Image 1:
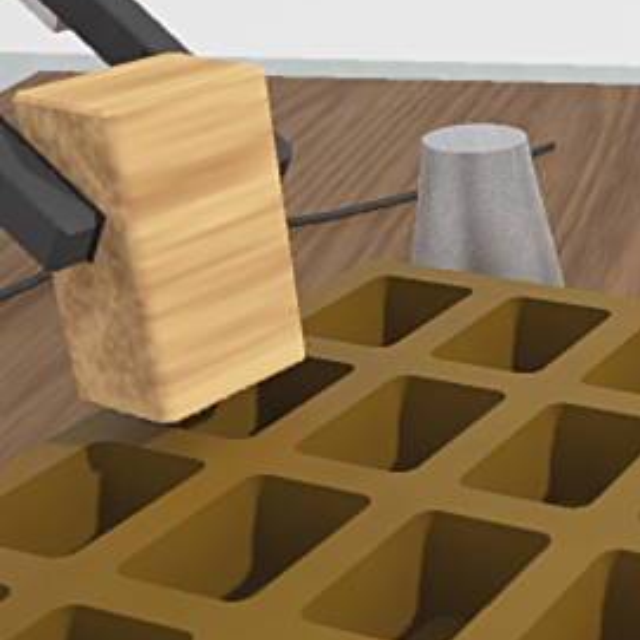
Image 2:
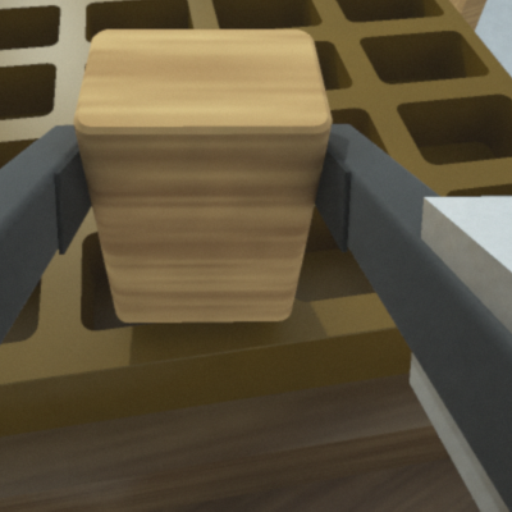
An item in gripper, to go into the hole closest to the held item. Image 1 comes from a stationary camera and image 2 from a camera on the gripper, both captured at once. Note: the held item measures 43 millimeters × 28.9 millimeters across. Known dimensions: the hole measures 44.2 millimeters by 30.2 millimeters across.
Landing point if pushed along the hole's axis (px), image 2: x=204, y=284
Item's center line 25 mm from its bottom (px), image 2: x=203, y=212
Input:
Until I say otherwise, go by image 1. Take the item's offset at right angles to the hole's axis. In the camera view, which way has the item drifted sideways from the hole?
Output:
To the left
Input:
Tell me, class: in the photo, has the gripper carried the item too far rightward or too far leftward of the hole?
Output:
It has carried it too far leftward.
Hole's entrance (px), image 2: x=163, y=269
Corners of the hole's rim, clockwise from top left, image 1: x=132, y=419, x=256, y=346, x=361, y=365, x=245, y=442
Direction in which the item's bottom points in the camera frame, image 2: [-0.02, 0.71, 0.70]
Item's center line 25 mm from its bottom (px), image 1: x=176, y=271
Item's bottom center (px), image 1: x=196, y=378
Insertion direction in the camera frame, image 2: [-0.02, 0.71, 0.70]
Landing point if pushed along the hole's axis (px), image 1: x=200, y=404
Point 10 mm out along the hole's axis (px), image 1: x=244, y=350
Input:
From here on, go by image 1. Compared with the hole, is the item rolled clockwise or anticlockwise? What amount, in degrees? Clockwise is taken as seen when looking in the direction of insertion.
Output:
8 deg clockwise
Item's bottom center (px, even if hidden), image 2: x=204, y=270
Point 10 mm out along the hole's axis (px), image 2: x=161, y=248
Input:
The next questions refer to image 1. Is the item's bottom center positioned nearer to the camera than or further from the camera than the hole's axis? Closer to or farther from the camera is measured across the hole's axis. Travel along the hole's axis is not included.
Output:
Nearer
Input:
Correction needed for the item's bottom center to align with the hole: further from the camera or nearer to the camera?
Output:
Further
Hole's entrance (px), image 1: x=251, y=391
